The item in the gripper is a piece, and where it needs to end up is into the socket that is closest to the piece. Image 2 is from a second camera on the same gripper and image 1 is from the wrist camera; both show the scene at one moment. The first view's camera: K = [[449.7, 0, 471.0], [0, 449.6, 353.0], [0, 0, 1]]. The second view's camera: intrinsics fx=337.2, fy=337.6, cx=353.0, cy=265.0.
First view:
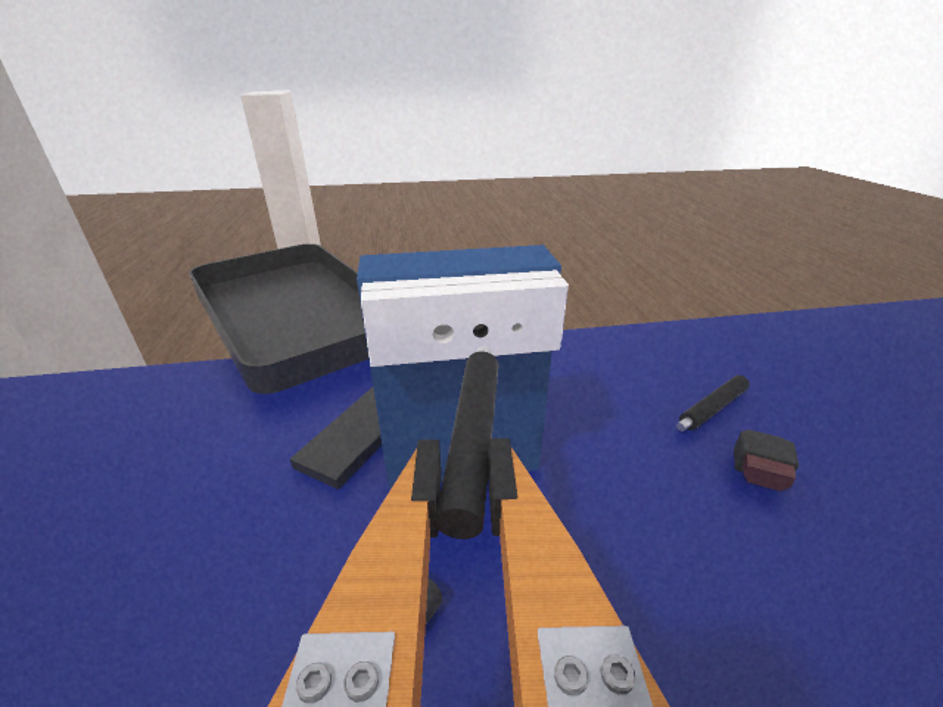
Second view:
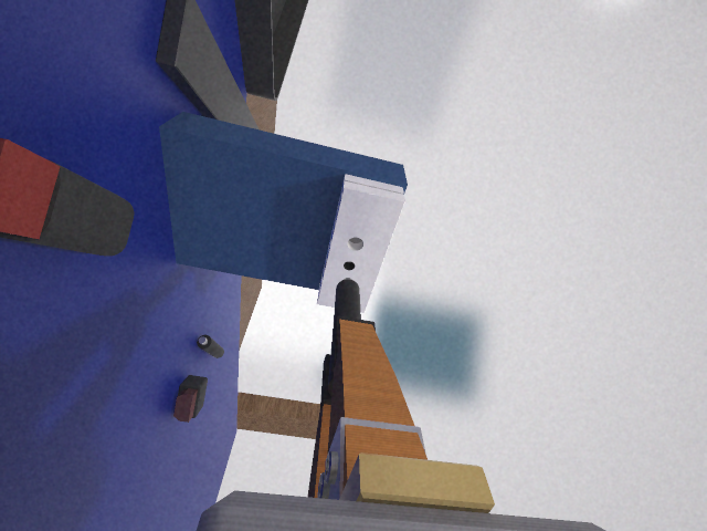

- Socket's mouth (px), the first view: (480, 330)
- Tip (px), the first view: (484, 352)
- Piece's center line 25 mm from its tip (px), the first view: (478, 390)
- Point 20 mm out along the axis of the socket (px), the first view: (489, 355)
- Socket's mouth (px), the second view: (349, 265)
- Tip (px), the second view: (347, 282)
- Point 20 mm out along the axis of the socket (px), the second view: (347, 288)
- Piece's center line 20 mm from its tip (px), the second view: (347, 300)
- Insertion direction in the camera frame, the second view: [0.03, -0.62, 0.78]
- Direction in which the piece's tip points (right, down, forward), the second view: [-0.01, -0.40, 0.92]
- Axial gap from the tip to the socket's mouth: 16.3 mm
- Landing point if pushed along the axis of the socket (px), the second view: (349, 263)
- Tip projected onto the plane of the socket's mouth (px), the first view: (477, 332)
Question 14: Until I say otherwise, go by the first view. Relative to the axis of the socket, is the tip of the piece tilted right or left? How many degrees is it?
14.7 degrees right
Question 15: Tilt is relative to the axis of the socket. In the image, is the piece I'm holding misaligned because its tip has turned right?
Yes
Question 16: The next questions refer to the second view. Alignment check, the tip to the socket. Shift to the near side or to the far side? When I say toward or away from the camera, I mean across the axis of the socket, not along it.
Far side
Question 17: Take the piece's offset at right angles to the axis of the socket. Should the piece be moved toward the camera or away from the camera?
away from the camera
